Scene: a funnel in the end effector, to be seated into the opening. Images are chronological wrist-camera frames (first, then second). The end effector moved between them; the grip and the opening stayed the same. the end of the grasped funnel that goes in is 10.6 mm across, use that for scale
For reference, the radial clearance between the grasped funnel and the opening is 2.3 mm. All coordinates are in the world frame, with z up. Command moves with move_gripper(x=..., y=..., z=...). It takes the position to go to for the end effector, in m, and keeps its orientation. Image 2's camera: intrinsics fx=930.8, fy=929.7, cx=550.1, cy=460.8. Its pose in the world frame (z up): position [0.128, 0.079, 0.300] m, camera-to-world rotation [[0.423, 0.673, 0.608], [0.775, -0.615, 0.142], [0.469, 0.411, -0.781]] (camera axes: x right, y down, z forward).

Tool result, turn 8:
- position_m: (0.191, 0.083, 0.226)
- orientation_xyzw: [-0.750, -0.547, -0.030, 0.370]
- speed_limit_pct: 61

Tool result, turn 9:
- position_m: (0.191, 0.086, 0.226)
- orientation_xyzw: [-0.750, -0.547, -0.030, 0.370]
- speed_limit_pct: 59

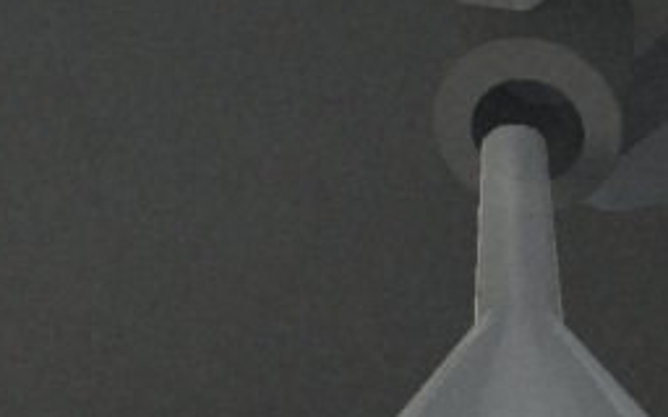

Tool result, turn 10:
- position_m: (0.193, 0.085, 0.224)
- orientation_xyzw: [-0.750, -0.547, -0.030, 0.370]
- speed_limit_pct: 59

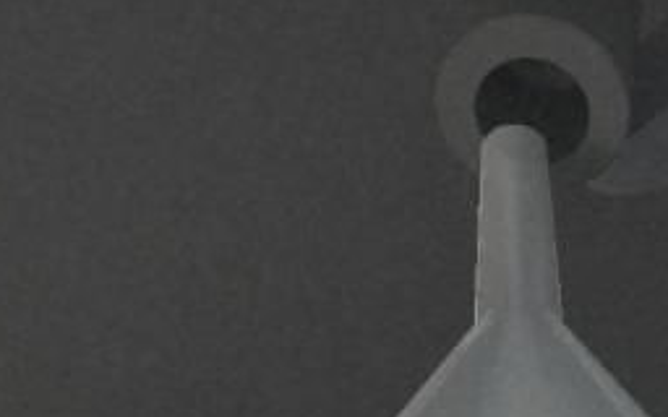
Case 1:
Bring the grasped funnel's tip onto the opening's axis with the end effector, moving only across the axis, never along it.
move_gripper(x=0.190, y=0.088, z=0.227)
